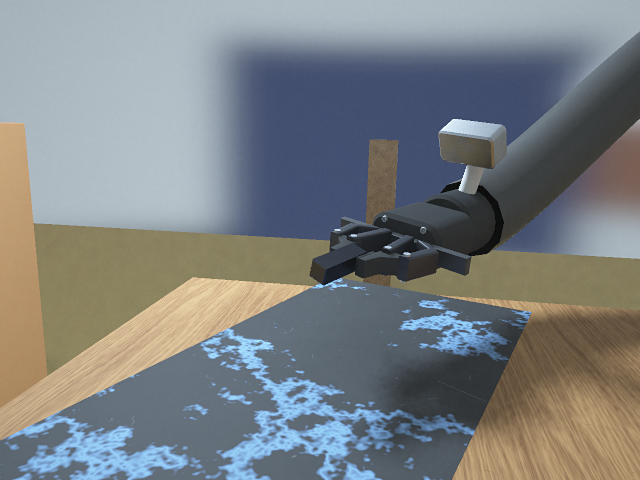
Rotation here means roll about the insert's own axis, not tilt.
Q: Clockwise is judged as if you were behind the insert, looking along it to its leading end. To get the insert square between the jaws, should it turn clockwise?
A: Yes
